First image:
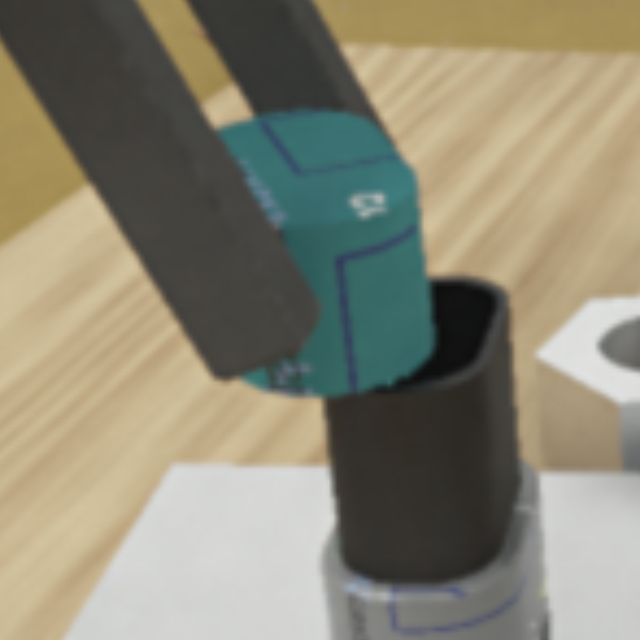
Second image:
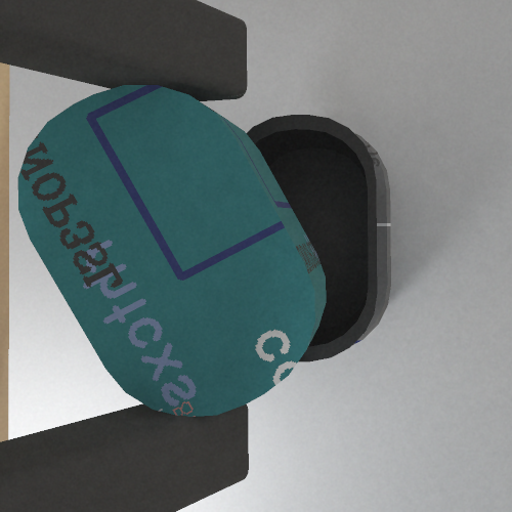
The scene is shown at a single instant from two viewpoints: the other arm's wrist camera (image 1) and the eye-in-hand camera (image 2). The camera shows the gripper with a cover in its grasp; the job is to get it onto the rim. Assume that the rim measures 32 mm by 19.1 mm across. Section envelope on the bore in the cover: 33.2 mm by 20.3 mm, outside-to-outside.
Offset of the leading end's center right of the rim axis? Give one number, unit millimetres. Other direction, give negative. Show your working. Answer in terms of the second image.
Leading end at (208, 244), rim at (301, 237)
Gap along the axis ≈ 0.6 mm
Pushed straight on, it lands at (209, 244)
Its miss has a component of 92.5 px left
Scale that way ≈ 8.1 px/mm
Offset = 92.5 / 8.1 = 11.4 mm
=> -11.4
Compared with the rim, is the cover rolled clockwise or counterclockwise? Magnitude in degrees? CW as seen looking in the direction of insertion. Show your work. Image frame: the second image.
Across its leading end, its midline runs from (137, 120) to (276, 366)
Matched to the rim, that would run from (207, 105) to (209, 384)
So it's rolled about 28° counterclockwise
=> 28° counterclockwise
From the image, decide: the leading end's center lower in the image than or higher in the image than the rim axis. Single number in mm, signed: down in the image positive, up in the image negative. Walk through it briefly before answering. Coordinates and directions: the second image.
Leading end at (208, 244), rim at (301, 237)
Gap along the axis ≈ 0.6 mm
Pushed straight on, it lands at (209, 244)
Its miss has a component of 7.1 px down in the image
Scale that way ≈ 7.8 px/mm
Offset = 7.1 / 7.8 = 0.9 mm
=> 0.9
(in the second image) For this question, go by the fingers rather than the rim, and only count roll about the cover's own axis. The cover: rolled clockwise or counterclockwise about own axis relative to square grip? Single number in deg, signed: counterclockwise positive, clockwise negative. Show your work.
Across its leading end, its midline runs from (137, 120) to (276, 366)
Square in the fingers, that would run from (207, 105) to (209, 384)
So it's rolled about 28° counterclockwise
=> 28
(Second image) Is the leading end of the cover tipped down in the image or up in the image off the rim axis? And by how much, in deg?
2° up
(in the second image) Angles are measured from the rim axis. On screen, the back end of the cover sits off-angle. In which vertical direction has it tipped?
Down
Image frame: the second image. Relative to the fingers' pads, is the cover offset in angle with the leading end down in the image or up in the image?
up
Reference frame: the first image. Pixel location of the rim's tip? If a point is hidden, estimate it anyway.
(416, 329)
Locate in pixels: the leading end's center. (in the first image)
(316, 326)
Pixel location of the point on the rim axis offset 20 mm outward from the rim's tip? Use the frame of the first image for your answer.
(401, 164)
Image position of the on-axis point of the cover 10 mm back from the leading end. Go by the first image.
(306, 246)
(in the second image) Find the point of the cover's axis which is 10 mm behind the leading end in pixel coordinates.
(191, 248)
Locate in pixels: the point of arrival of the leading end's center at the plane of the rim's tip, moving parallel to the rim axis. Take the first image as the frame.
(317, 331)
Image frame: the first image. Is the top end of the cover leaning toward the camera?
Yes
